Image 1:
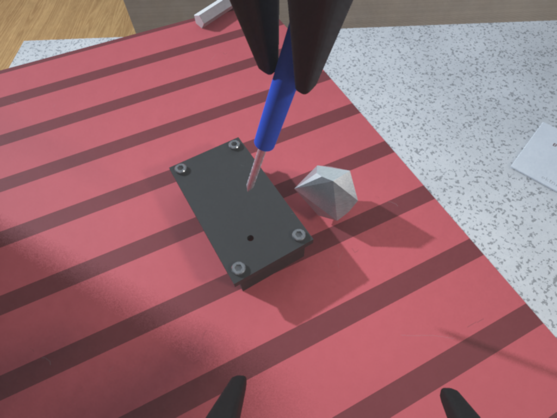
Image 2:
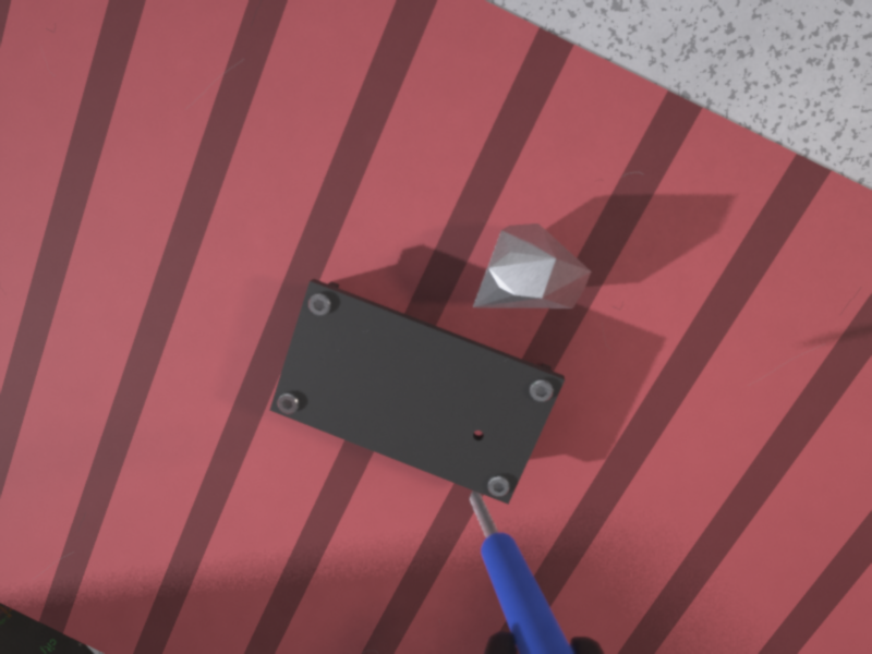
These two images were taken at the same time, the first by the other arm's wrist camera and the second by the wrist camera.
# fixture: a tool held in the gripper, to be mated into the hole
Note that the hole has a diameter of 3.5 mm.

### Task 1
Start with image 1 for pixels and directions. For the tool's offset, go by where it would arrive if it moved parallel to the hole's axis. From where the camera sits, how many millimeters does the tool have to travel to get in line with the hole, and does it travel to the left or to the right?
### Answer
2.5 mm, to the left
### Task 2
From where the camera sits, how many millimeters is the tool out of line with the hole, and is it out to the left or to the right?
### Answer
2.5 mm, to the right
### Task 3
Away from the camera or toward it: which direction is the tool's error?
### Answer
Away from the camera.
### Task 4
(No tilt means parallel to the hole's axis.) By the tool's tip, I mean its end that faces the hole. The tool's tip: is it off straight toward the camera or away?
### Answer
Away, by 5°.
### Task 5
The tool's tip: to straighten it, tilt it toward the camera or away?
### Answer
Toward, by 5°.
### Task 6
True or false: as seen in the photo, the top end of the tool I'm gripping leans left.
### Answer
False
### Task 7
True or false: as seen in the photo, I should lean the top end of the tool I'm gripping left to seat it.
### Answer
True
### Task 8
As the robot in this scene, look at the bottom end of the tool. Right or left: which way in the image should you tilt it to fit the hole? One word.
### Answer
right
